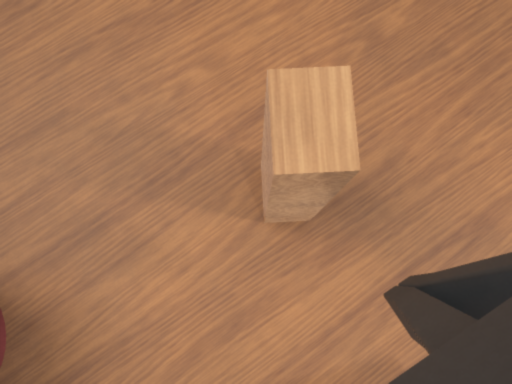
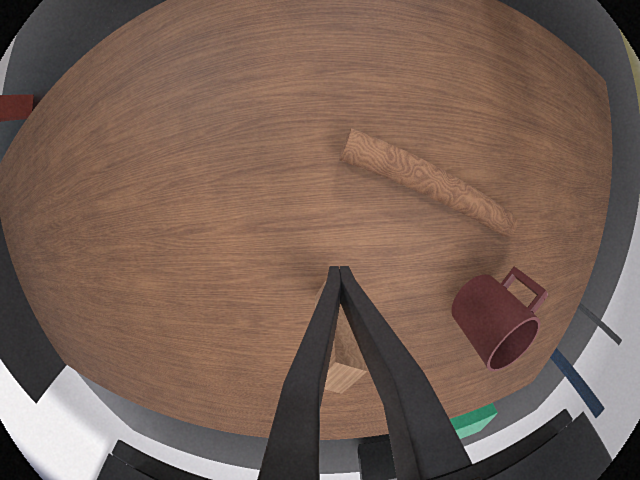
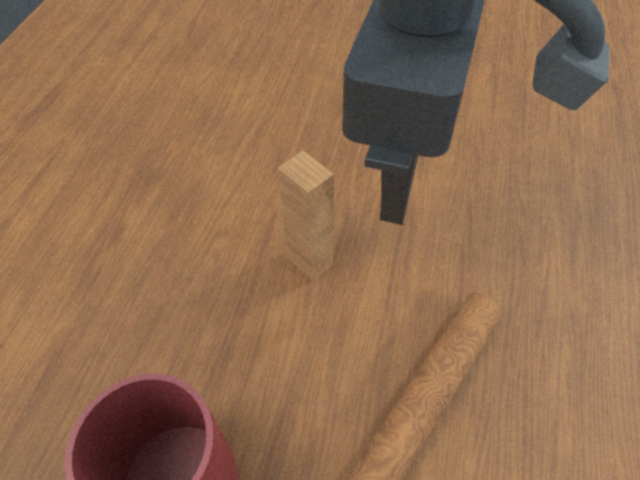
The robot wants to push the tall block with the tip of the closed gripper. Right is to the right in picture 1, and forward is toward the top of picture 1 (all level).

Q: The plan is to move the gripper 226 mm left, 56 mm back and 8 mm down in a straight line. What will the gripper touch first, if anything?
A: The mug
